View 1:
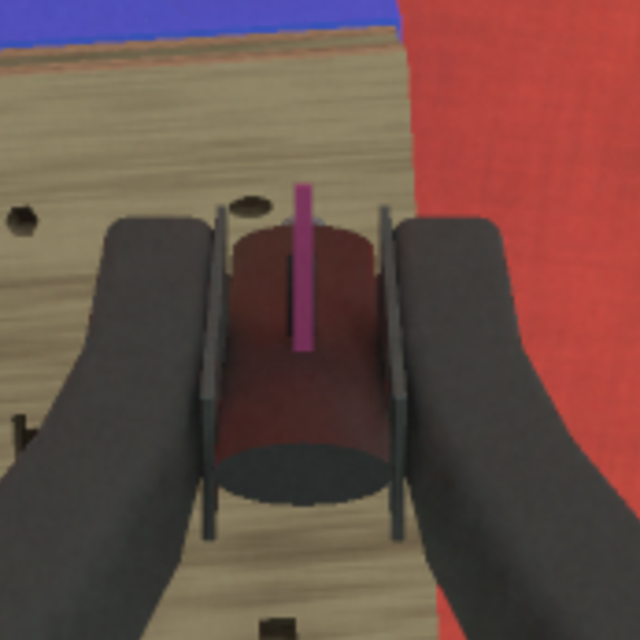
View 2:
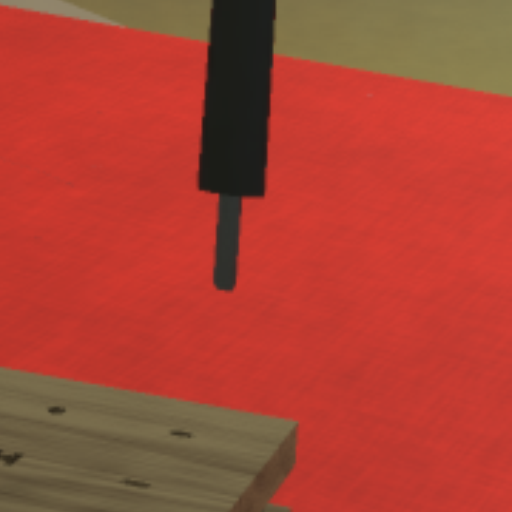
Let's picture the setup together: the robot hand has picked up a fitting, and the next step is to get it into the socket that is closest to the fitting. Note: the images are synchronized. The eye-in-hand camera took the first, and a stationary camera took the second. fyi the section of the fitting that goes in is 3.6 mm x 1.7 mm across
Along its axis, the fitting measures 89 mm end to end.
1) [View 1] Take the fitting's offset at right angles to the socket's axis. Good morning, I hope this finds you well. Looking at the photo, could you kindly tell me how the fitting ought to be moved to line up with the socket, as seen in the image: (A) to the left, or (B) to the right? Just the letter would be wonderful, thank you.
A

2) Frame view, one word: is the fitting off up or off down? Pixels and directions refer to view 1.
up

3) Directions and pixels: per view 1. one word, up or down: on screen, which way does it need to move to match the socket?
down

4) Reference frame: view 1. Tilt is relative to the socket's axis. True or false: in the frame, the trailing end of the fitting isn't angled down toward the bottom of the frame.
True
